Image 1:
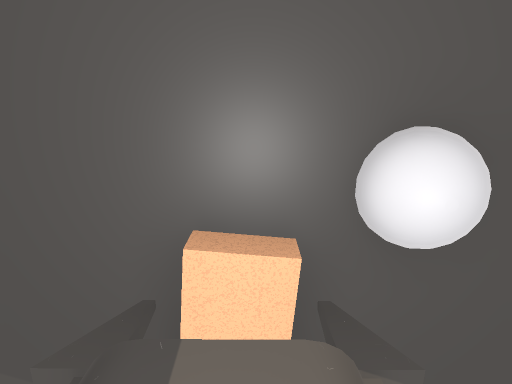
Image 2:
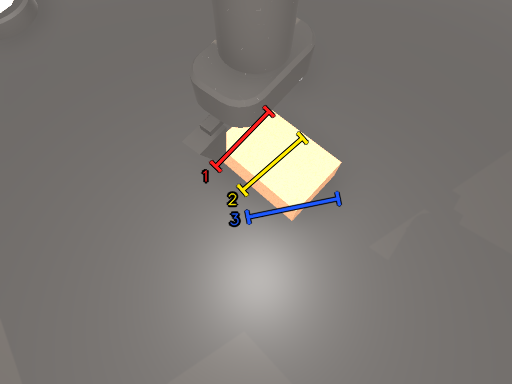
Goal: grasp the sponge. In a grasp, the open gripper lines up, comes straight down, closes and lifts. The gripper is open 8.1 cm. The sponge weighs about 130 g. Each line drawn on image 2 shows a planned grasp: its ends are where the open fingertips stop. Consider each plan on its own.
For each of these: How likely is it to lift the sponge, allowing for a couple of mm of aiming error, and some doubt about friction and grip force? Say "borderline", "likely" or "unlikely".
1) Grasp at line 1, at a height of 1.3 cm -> likely
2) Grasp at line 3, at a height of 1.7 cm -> unlikely
